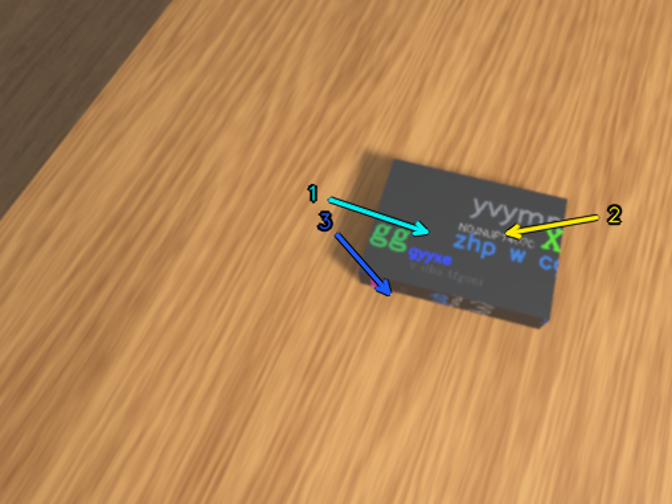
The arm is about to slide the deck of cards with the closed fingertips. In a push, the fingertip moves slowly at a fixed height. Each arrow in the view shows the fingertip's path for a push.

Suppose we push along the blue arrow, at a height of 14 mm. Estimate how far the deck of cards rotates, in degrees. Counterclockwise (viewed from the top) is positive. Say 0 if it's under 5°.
24
